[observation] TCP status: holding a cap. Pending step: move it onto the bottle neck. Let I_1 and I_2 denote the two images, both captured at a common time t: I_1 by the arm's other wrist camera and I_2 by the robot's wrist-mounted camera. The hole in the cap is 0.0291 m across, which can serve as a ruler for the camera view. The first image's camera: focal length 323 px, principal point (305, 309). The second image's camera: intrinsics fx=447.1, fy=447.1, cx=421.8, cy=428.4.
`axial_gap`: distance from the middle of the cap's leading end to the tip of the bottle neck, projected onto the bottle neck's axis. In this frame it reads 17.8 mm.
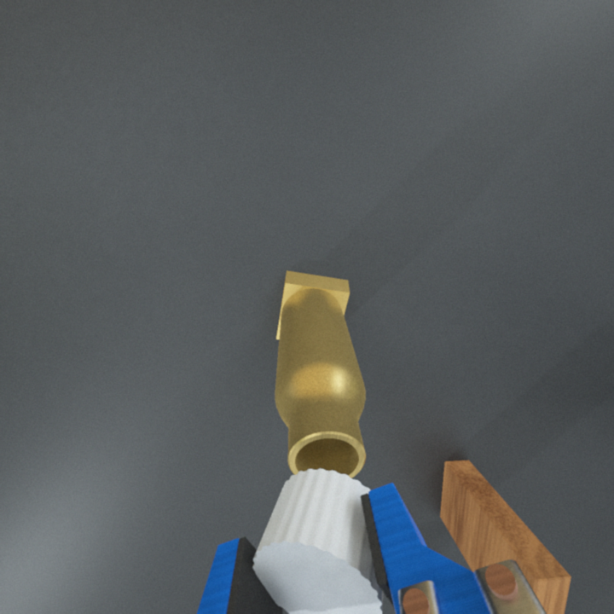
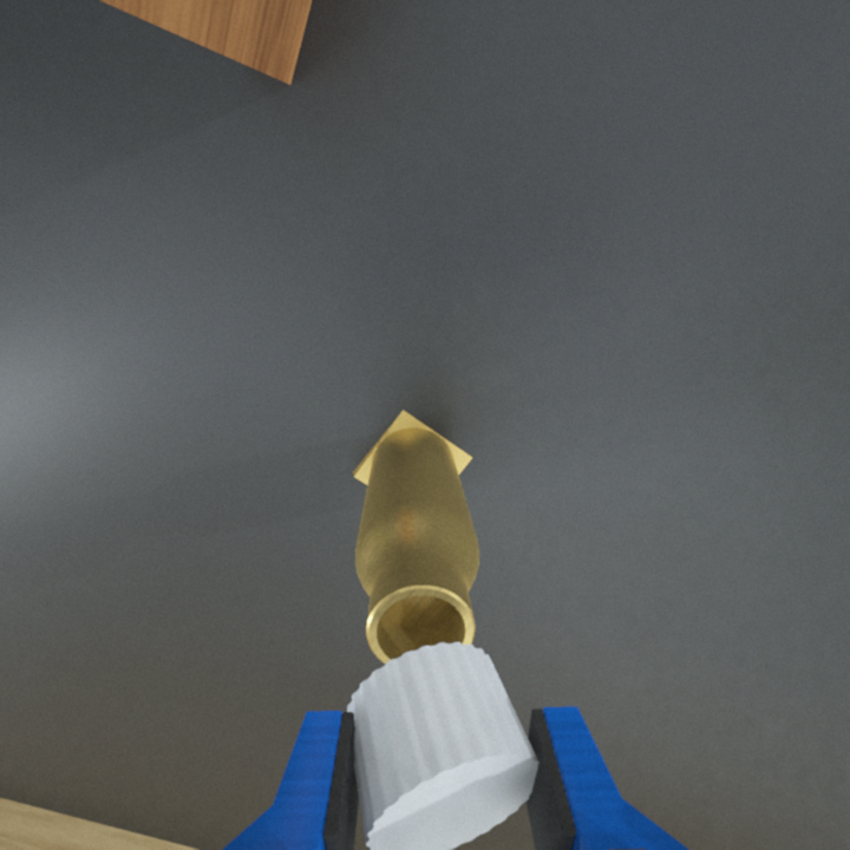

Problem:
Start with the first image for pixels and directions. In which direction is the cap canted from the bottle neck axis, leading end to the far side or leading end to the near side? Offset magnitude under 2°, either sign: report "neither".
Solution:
Far side
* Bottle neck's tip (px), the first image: (327, 461)
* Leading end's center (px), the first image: (332, 510)
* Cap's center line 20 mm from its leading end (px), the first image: (315, 583)
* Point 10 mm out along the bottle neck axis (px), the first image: (329, 487)
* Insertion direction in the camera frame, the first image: [-0.03, -0.45, 0.89]
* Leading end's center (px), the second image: (422, 694)
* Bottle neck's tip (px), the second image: (421, 632)
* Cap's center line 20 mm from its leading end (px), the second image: (455, 801)
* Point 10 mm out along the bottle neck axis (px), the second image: (422, 664)
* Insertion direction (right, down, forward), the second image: [-0.04, -0.30, 0.95]
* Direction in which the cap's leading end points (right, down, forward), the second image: [-0.29, -0.47, 0.83]
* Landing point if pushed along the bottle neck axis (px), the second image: (420, 634)
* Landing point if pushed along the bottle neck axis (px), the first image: (327, 460)
